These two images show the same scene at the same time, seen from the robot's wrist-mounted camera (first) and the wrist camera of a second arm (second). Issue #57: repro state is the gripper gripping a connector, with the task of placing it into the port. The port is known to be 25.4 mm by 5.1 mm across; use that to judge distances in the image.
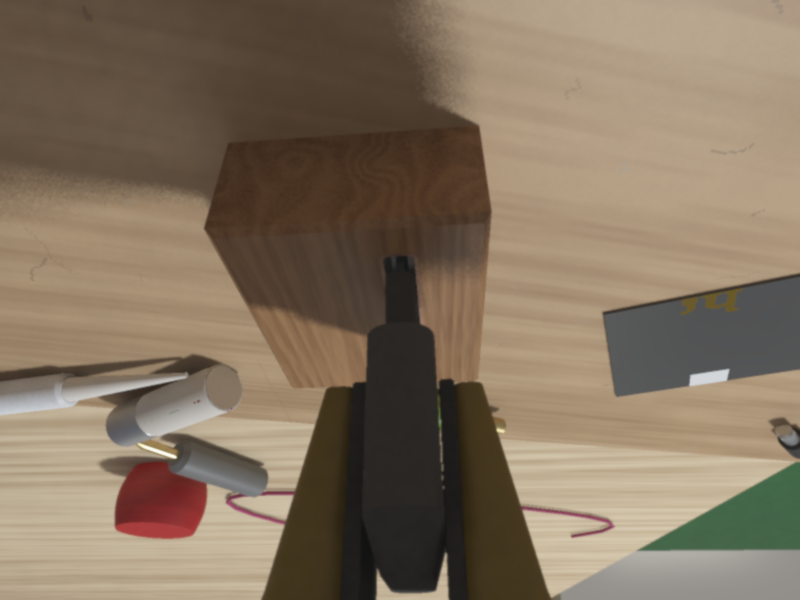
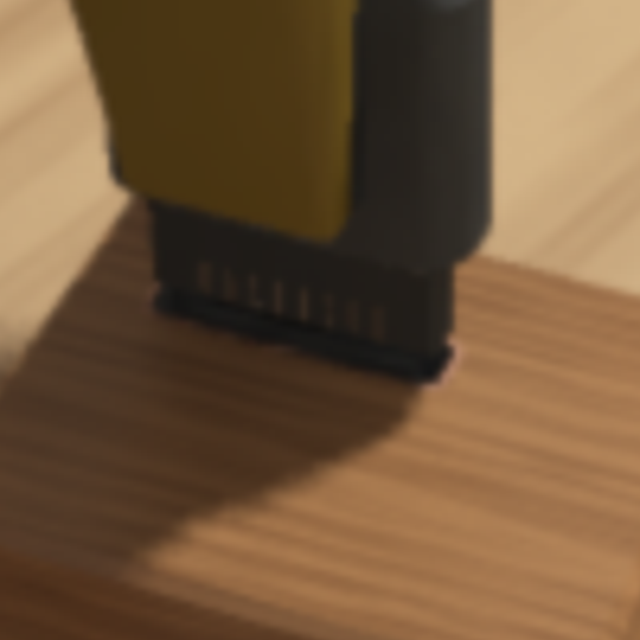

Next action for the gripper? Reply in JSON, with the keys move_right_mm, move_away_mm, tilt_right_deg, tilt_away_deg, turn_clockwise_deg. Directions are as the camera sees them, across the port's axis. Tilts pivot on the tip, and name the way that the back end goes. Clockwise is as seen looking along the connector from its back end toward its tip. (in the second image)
{"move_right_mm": -0.3, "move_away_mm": 0.0, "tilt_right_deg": 0, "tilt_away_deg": 0, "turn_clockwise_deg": 0}
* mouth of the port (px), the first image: (404, 300)
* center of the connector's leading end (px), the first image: (405, 313)
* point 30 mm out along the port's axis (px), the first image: (405, 467)
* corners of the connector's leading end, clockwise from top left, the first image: (385, 271), (413, 270), (421, 347), (398, 348)
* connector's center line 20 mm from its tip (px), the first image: (407, 420)
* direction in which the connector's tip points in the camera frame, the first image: [-0.01, -0.81, 0.59]
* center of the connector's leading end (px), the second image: (303, 303)
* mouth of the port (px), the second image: (301, 328)
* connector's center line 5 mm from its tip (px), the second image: (301, 257)
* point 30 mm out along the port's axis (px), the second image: (286, 36)
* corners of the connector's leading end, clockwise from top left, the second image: (174, 248), (458, 324), (437, 360), (150, 283)
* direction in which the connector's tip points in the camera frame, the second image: [-0.01, 0.73, 0.68]
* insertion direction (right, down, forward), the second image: [0.00, 0.73, 0.68]
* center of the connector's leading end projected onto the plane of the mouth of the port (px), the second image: (304, 327)
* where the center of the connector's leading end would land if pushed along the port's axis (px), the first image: (404, 301)
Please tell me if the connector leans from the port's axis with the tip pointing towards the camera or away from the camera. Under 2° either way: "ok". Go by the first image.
ok
